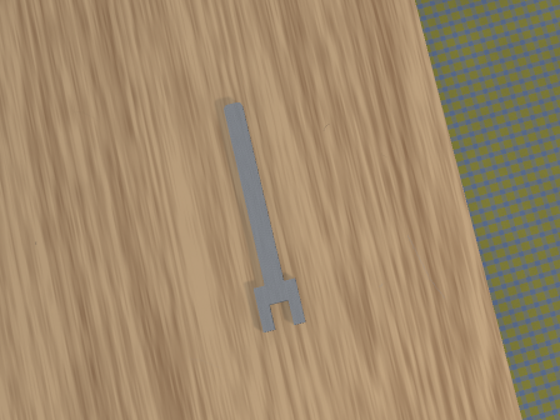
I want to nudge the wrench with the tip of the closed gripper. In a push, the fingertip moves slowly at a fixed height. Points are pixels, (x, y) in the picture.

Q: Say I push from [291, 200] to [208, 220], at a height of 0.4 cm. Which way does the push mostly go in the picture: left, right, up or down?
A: left

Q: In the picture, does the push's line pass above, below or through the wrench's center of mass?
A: Above it

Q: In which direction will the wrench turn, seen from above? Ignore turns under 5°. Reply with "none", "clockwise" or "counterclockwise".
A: counterclockwise
